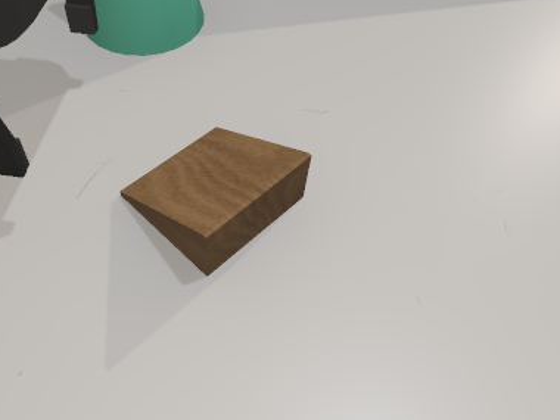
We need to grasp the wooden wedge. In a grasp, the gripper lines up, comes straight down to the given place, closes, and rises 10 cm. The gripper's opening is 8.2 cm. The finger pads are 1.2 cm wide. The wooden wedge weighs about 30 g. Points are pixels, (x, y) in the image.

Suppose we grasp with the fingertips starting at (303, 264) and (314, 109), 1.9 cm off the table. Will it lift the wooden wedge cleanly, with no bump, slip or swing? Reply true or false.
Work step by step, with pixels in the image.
Way in: clear.
The fingers overlap it by 0.9 cm from their tips.
They meet a corner or a slope.
That's too steep for friction to hold.
Answer: false
